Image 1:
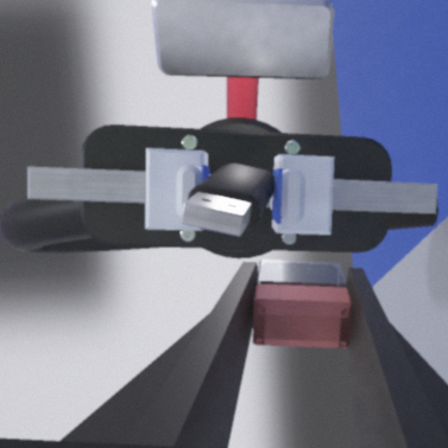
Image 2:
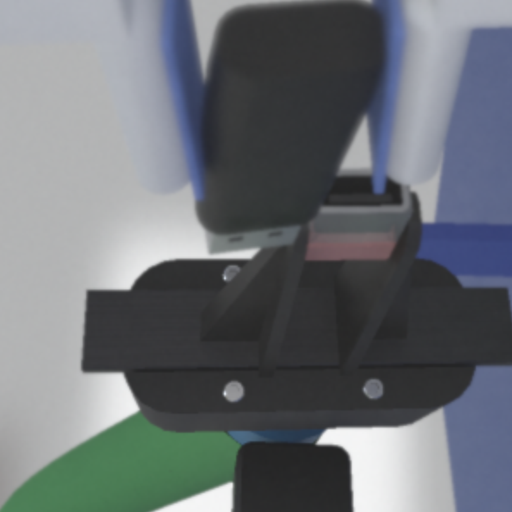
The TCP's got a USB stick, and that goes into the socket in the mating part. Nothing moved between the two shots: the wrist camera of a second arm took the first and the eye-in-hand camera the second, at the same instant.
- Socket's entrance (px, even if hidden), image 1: [298, 280]
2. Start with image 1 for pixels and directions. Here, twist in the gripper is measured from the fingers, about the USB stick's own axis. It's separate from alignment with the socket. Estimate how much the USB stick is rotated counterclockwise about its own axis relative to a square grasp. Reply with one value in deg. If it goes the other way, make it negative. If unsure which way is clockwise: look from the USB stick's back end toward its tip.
9
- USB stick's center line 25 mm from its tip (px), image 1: [233, 196]
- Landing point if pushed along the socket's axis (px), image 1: [207, 228]
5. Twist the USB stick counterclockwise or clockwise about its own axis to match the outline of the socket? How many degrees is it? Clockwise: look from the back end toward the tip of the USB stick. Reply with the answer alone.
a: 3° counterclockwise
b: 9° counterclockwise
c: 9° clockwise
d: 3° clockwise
c
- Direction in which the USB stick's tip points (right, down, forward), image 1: [-0.04, 0.27, -0.96]
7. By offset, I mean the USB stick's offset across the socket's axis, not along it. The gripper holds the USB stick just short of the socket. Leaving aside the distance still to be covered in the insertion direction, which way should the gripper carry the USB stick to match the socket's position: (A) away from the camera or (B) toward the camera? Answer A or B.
A
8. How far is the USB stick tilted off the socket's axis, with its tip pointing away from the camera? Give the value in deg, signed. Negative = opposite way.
1
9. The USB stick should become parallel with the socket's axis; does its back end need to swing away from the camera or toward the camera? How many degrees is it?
1° away
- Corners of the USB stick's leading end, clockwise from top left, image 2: [203, 224], [288, 214], [294, 244], [208, 255]
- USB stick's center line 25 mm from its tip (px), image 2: [269, 161]
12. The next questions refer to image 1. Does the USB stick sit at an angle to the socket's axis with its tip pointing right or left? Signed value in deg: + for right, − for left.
-5
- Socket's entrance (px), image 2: [361, 190]
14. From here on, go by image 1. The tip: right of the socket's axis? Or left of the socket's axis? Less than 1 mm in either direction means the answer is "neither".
Left
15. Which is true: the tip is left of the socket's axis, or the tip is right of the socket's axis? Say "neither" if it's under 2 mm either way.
Left
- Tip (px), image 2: [248, 234]
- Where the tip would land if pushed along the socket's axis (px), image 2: [248, 251]
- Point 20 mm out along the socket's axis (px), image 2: [380, 132]
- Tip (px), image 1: [212, 219]
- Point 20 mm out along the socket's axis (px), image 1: [296, 253]
